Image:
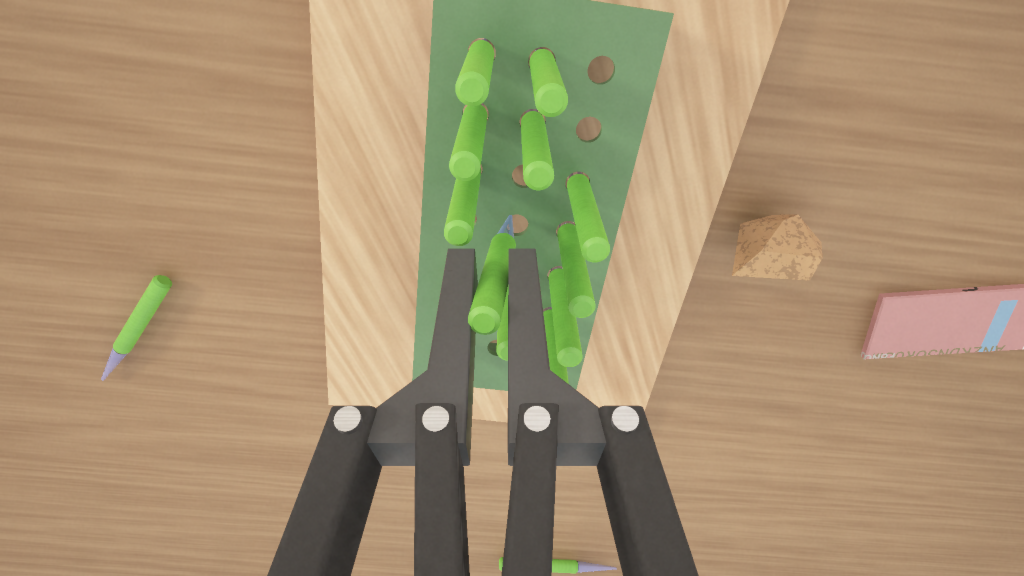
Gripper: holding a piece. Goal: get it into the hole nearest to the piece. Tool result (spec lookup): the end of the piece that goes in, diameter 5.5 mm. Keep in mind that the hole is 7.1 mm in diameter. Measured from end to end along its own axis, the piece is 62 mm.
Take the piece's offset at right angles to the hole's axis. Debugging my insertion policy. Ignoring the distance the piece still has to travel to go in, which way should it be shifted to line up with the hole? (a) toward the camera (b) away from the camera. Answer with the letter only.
b
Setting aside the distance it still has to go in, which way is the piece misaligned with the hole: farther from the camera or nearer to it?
Nearer
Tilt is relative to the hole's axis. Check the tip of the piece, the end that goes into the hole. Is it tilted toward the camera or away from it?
Away from it
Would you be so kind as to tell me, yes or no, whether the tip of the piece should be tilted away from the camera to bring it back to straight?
No
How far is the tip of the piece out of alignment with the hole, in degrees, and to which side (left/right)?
5 degrees, right
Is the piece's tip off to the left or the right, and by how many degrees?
The right, 5°
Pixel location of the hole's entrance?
[516, 225]
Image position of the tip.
[510, 216]
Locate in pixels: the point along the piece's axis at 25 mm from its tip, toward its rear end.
[502, 249]
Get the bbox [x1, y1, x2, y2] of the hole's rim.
[504, 214, 528, 236]
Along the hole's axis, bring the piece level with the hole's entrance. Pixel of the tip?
[510, 214]
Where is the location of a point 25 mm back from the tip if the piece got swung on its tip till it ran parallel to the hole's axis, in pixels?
[510, 257]
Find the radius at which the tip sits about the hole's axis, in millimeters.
4.1
